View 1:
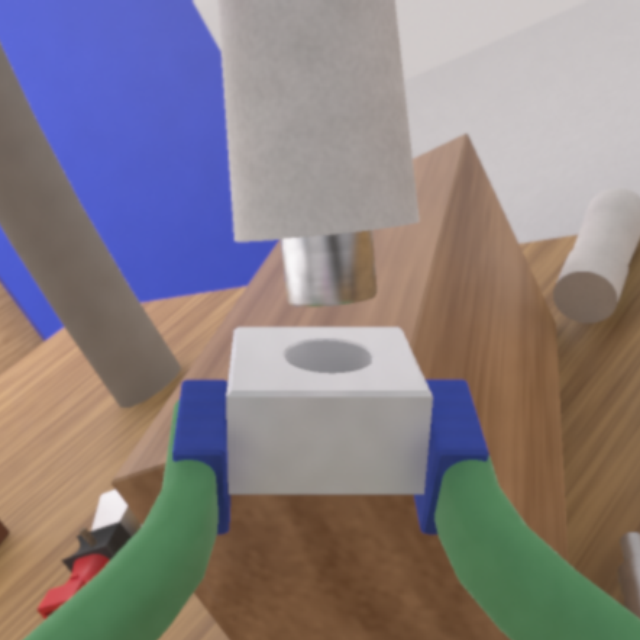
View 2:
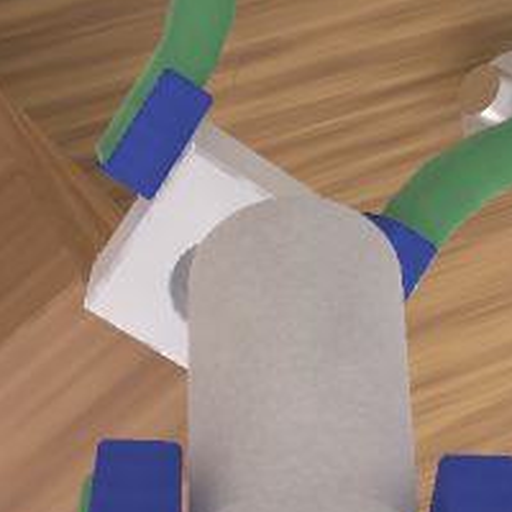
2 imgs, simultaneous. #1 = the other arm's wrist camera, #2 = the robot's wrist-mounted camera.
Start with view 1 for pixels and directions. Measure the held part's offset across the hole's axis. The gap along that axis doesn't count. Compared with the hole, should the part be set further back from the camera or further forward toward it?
Further back

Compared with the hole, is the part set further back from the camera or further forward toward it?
Further forward

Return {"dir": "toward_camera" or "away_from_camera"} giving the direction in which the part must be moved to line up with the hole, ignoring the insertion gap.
{"dir": "away_from_camera"}

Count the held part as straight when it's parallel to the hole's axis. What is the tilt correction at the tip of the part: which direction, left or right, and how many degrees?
Left, 7°

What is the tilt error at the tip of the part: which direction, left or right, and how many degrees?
Right, 7°

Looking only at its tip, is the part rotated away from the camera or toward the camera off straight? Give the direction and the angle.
Toward the camera, 11°

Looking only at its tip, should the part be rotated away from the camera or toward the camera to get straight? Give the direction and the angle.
Away from the camera, 11°

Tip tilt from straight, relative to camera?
11° toward the camera.
